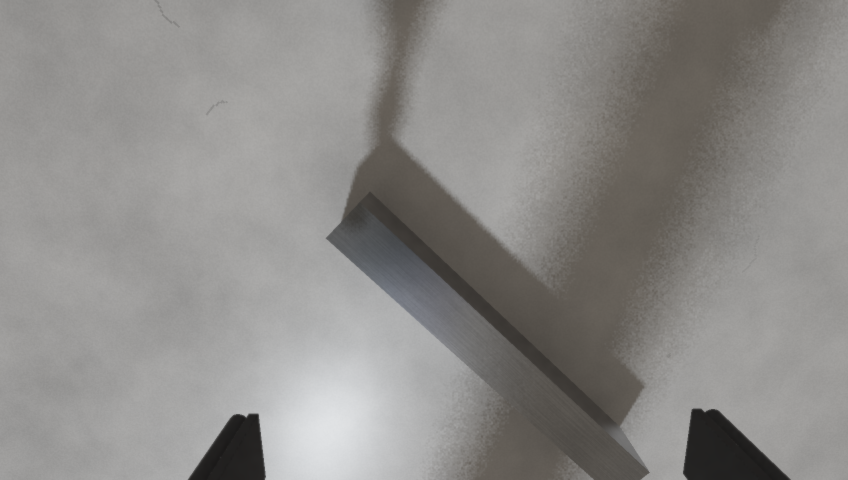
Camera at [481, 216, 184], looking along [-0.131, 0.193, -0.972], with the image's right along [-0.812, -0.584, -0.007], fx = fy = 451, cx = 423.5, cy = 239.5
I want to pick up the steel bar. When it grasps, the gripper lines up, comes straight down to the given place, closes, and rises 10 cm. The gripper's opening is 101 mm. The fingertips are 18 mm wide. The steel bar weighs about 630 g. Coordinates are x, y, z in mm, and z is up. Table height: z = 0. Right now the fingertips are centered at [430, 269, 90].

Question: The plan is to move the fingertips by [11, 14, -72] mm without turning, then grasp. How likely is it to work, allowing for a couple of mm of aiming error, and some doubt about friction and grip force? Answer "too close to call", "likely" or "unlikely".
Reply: too close to call

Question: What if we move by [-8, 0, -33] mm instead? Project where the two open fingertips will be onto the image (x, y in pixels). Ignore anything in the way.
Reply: [322, 387] and [646, 384]

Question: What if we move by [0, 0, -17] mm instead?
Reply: [284, 403] and [651, 399]

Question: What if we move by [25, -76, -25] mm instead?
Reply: [366, 117] and [765, 110]
